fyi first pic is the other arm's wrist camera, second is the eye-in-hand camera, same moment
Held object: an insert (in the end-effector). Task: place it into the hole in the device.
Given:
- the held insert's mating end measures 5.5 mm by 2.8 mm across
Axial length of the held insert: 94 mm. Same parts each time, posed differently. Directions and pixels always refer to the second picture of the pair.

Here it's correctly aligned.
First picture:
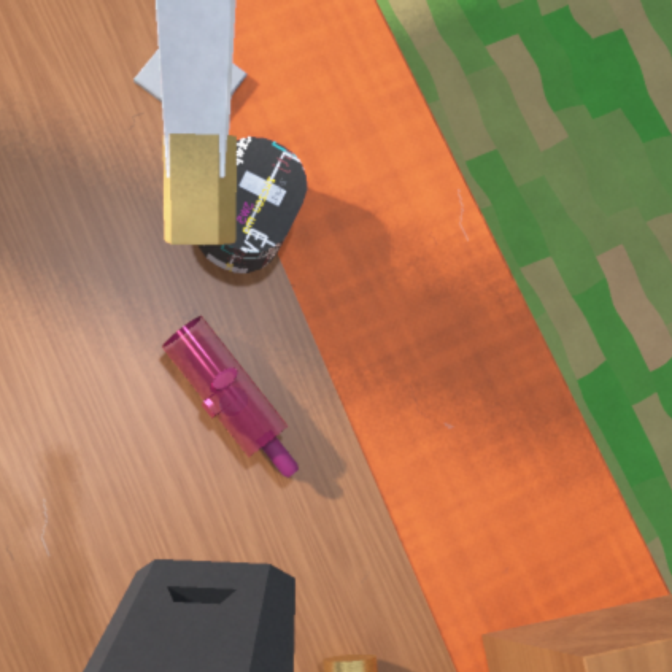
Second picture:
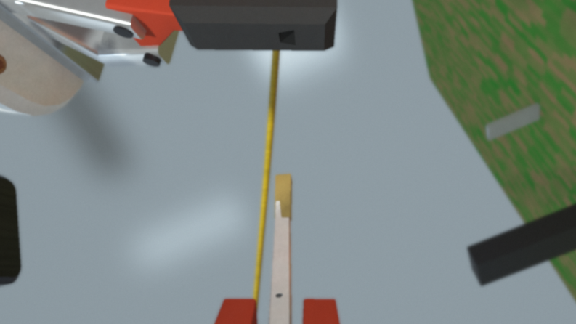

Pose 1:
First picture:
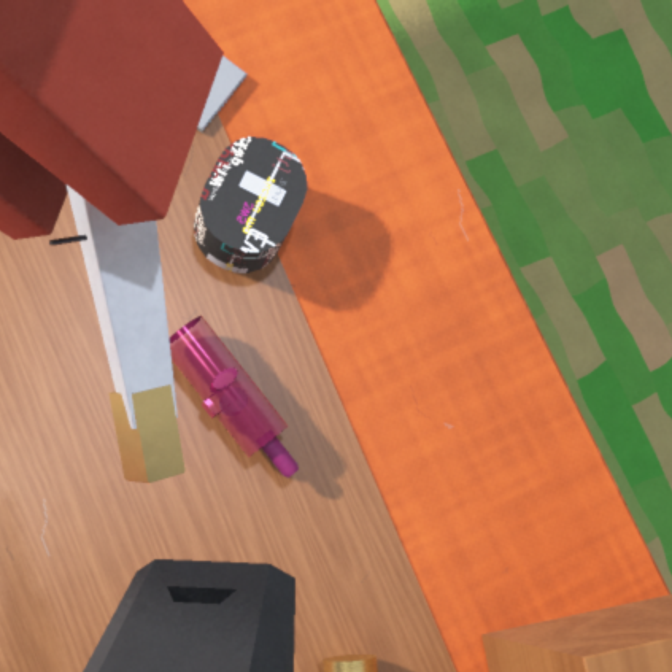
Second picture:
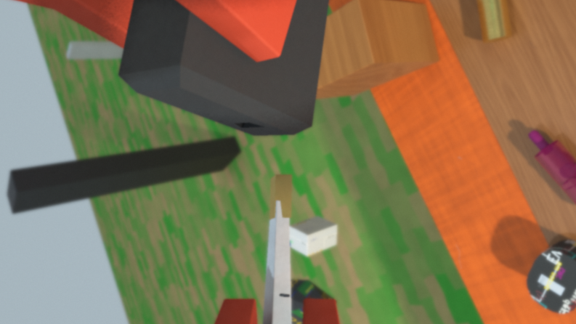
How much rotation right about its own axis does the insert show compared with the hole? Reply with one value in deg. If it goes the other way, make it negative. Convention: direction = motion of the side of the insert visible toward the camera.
-35
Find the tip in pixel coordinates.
(280, 176)
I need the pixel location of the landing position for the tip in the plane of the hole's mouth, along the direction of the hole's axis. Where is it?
(286, 133)
